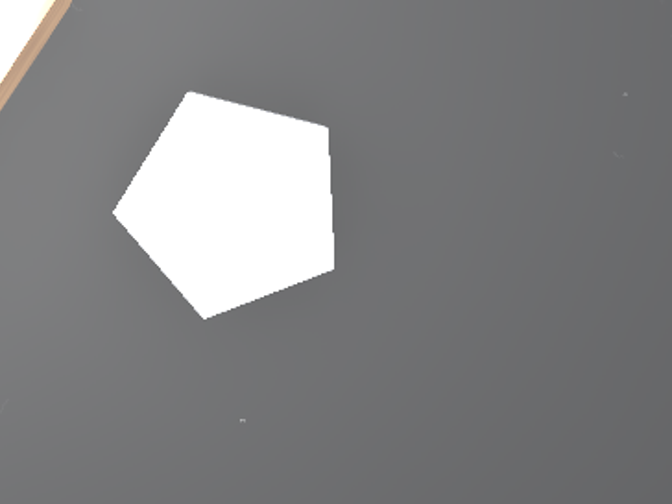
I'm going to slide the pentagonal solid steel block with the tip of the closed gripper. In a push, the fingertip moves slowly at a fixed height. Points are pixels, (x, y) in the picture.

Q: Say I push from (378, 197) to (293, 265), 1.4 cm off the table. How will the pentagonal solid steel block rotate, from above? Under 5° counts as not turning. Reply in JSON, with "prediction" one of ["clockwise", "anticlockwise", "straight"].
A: {"prediction": "clockwise"}
